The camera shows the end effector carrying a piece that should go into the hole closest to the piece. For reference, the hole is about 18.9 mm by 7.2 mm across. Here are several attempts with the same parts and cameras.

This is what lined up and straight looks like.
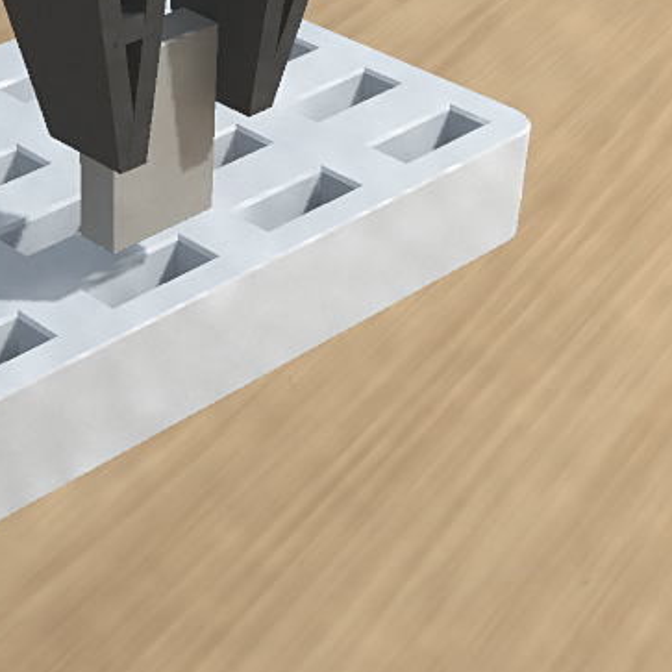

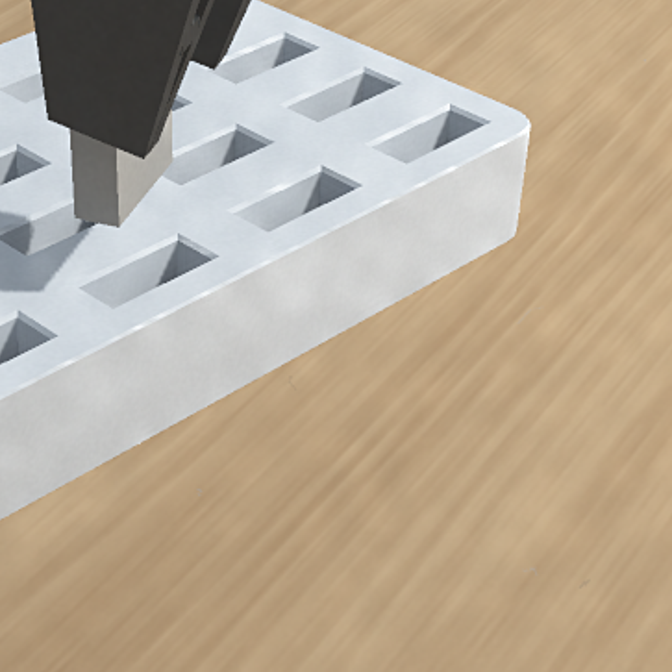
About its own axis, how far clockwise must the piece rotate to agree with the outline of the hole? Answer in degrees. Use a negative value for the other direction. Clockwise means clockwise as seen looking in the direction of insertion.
24
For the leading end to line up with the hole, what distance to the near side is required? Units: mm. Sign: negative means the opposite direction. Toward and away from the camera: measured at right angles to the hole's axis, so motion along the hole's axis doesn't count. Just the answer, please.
3.4
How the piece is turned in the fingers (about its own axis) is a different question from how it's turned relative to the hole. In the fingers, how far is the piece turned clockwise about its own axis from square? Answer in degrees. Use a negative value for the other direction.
-1
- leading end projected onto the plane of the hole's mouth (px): [124, 257]
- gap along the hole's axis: 10.6 mm

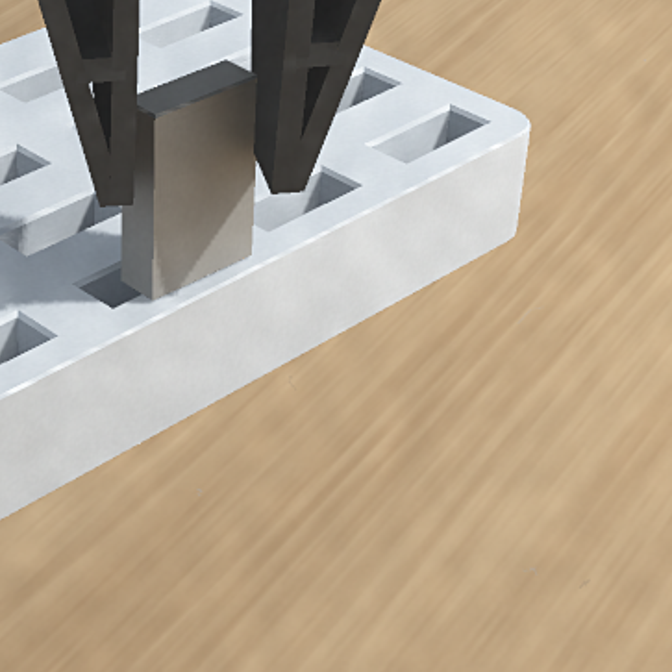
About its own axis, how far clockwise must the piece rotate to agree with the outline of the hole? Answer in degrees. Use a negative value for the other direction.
-2
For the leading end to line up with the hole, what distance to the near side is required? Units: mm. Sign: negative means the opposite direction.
-0.1
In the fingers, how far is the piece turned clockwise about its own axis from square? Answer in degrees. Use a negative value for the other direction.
-31
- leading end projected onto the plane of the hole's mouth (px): [187, 270]
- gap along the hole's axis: 0.1 mm

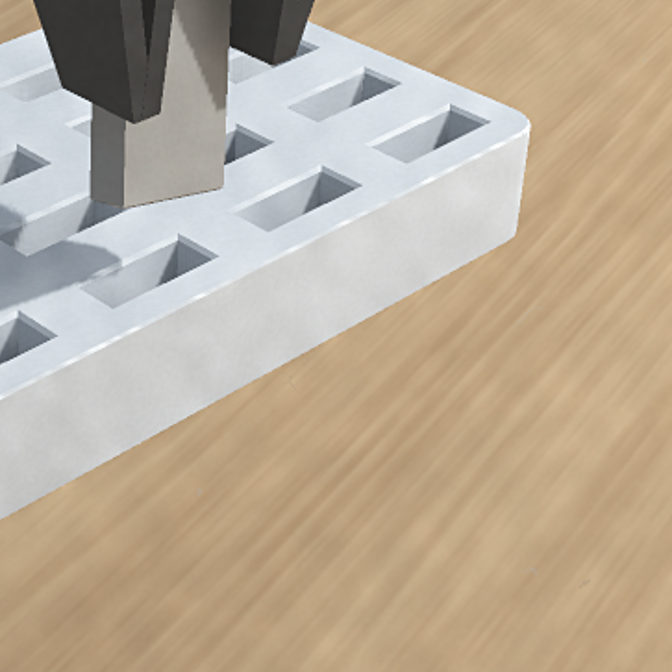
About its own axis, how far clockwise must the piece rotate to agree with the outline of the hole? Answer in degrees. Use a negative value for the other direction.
0
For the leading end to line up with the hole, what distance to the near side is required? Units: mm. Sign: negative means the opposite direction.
-3.3
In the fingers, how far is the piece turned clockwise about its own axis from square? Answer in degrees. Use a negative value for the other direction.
-1
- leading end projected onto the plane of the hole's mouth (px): [156, 282]
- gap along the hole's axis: 13.9 mm

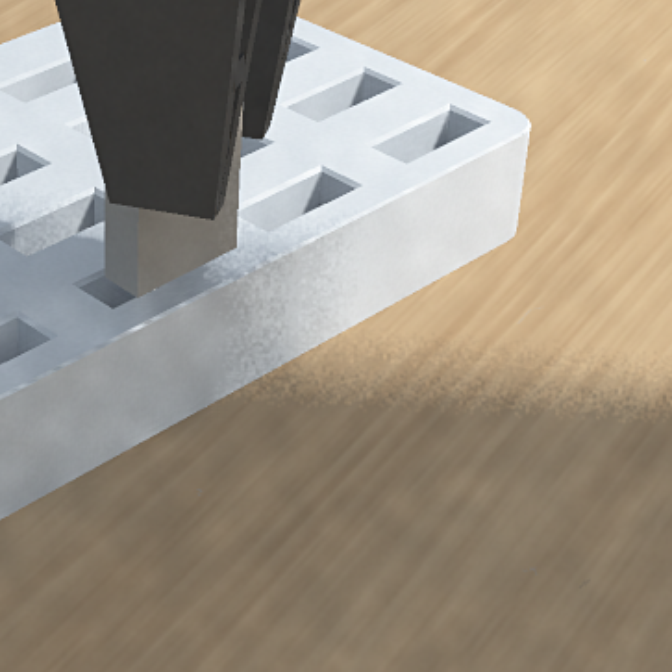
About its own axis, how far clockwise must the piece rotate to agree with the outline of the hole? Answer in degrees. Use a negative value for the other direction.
-1
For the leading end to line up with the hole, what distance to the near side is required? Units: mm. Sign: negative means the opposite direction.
-3.5
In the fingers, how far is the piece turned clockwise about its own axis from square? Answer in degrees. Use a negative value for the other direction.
30
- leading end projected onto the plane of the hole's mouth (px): [170, 283]
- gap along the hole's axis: 3.2 mm

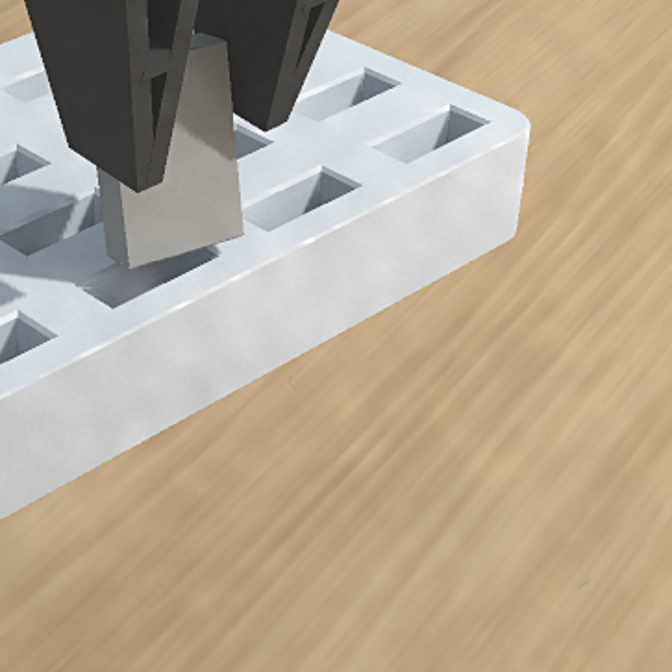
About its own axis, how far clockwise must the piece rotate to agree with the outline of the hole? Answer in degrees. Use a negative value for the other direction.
-13
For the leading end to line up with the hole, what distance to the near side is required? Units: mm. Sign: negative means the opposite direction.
2.5
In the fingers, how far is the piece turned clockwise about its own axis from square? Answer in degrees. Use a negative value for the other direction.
12
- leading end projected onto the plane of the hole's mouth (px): [175, 260]
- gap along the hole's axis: 2.1 mm

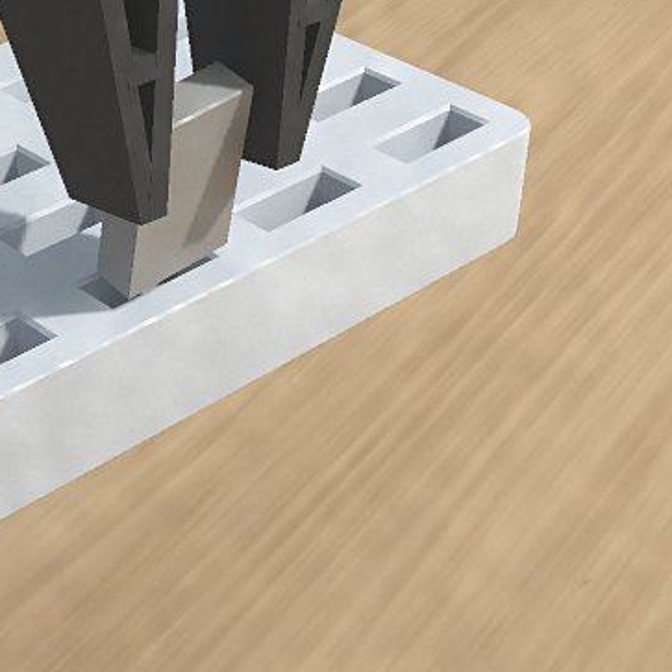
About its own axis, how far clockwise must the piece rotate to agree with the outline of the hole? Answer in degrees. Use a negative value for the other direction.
0
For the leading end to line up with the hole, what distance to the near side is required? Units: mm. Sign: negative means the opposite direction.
-1.8
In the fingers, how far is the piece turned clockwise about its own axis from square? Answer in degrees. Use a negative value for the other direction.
-1
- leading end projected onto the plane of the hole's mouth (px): [161, 277]
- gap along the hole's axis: 2.8 mm
